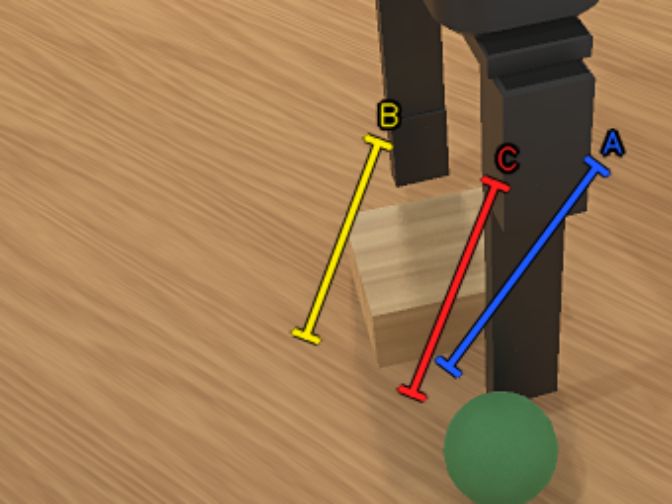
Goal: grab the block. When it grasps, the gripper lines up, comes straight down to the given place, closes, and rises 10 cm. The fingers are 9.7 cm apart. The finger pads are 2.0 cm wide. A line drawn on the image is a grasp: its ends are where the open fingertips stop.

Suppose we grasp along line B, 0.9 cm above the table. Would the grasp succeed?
No.
